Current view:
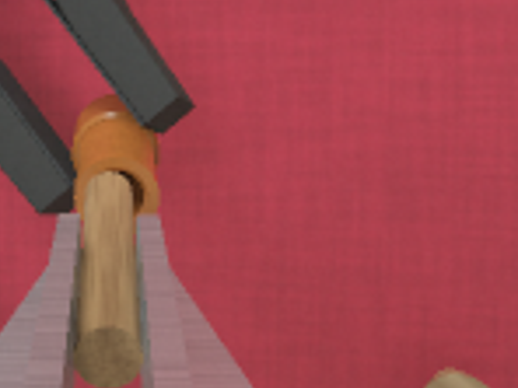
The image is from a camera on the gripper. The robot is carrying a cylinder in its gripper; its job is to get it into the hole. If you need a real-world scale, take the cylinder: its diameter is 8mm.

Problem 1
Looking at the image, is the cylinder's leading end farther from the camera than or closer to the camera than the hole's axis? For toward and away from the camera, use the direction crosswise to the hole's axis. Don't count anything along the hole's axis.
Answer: Closer
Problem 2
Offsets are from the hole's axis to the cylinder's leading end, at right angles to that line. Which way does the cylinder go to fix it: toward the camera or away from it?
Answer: Away from the camera, 4.0 mm.
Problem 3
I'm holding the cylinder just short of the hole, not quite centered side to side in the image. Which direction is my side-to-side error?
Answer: Leftward.
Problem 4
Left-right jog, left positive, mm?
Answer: -1.4 mm
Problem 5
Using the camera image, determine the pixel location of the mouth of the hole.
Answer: (116, 197)
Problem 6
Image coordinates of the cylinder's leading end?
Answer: (108, 194)
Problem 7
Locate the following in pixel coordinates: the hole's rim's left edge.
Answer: (89, 198)
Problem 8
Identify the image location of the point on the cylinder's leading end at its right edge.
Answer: (132, 193)
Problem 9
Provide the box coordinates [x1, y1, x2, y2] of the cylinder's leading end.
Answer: [85, 171, 132, 215]
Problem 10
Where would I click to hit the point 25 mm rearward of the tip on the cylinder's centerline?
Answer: (108, 251)
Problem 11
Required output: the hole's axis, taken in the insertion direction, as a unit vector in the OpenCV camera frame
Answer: [0.01, -0.26, 0.96]
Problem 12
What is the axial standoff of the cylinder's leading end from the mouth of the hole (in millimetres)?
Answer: 9.5
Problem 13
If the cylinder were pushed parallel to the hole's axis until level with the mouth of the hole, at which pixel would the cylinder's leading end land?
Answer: (108, 177)
